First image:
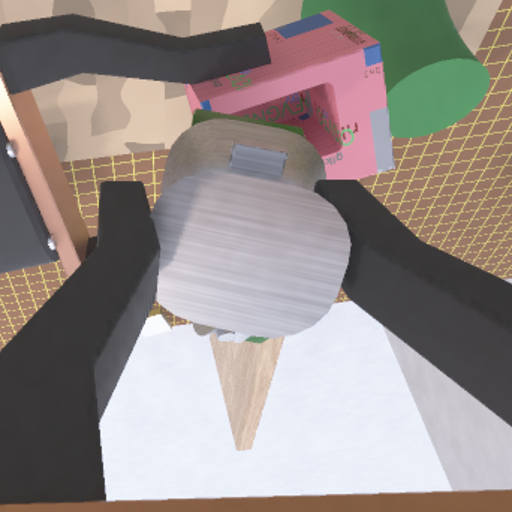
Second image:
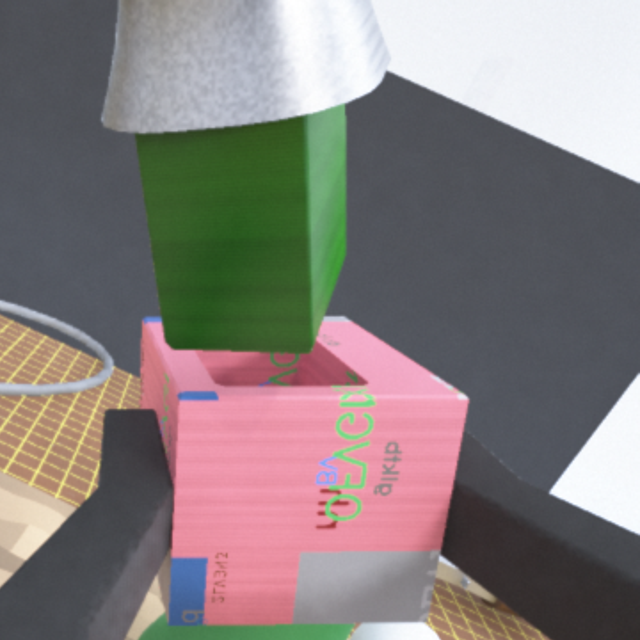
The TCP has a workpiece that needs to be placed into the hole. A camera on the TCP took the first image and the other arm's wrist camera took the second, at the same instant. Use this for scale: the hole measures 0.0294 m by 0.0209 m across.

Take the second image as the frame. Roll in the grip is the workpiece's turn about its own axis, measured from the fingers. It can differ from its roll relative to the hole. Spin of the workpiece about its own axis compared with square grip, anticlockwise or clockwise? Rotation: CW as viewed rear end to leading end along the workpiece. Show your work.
Across its leading end, its midline runs from x=197, y=304 to x=328, y=304
Square in the fingers, that would run from x=196, y=307 to x=328, y=301
So it's rolled about 7° clockwise
So: clockwise
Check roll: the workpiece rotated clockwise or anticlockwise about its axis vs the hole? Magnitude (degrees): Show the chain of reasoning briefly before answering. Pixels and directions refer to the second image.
Across its leading end, its midline runs from x=197, y=304 to x=328, y=304
Matched to the hole, that would run from x=196, y=316 to x=325, y=292
So it's rolled about 26° clockwise
So: 26° clockwise
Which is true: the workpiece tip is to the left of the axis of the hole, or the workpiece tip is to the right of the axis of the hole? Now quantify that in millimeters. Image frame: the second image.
1.6 mm left
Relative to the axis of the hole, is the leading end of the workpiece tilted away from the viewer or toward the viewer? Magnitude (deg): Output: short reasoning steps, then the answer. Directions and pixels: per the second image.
If it were straight, the workpiece would be seen about 79° from end-on
It's seen about 64° from end-on
Its rear end leans 79 - 64 = 15° toward the viewer, so its leading end points away from the viewer
So: 15° away
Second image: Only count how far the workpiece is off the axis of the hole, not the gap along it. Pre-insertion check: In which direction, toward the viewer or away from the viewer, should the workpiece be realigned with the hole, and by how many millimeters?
Away from the viewer, 14.5 mm
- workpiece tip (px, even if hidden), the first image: x=240, y=150
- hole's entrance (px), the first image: x=283, y=133
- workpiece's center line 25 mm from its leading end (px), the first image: x=240, y=185
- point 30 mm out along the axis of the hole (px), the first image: x=325, y=187
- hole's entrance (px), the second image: x=267, y=356
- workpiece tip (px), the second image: x=260, y=304
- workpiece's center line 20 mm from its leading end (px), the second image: x=249, y=148
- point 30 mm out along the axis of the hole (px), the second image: x=286, y=145
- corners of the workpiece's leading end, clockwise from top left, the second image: x=221, y=266, x=342, y=264, x=310, y=354, x=169, y=349
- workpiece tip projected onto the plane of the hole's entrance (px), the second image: x=253, y=384
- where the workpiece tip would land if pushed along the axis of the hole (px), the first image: x=229, y=132
